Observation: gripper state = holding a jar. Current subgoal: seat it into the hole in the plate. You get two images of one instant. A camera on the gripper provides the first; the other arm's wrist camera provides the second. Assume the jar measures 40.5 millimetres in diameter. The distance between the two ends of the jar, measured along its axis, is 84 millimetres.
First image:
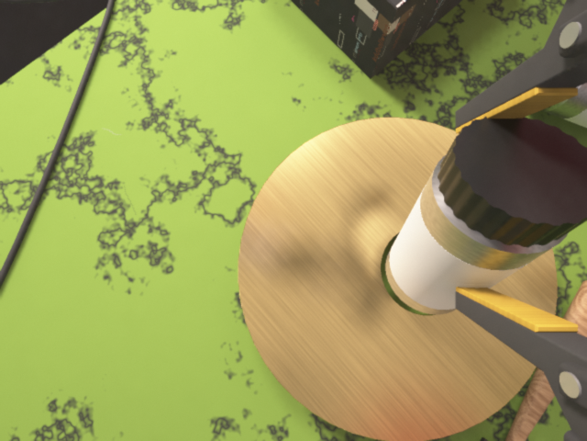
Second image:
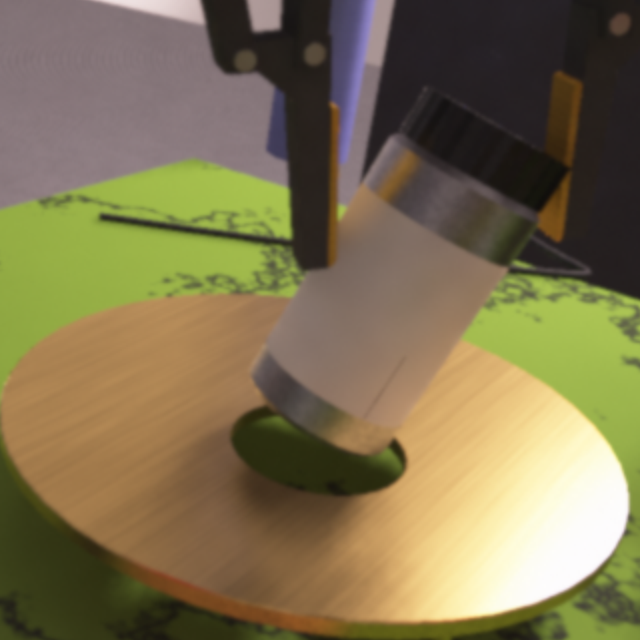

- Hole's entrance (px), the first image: [425, 269]
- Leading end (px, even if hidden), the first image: [426, 273]
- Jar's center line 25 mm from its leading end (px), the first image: [445, 253]
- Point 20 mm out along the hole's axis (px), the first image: [442, 270]
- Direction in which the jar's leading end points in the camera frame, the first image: [0.02, 0.53, 0.85]
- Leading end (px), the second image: [313, 413]
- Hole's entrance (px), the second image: [318, 445]
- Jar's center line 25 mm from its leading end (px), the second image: [364, 333]
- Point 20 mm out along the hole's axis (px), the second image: [331, 378]
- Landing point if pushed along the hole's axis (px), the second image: [308, 440]
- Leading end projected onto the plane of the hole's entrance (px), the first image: [419, 273]

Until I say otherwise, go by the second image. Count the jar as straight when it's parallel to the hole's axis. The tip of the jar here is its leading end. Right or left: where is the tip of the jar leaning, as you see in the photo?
left

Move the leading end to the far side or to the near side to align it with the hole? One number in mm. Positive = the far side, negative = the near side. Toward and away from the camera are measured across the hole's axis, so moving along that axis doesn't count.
-1.9

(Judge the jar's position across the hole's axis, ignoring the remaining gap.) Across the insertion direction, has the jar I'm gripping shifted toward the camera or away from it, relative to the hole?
It has shifted away from the camera.

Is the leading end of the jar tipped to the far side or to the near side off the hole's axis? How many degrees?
10° to the near side

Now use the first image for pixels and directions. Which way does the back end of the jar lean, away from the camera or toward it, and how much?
Toward the camera, 3 degrees.

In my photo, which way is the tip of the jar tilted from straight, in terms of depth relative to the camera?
Away from the camera

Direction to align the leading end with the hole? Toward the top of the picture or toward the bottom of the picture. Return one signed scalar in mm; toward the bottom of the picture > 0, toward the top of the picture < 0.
-2.1
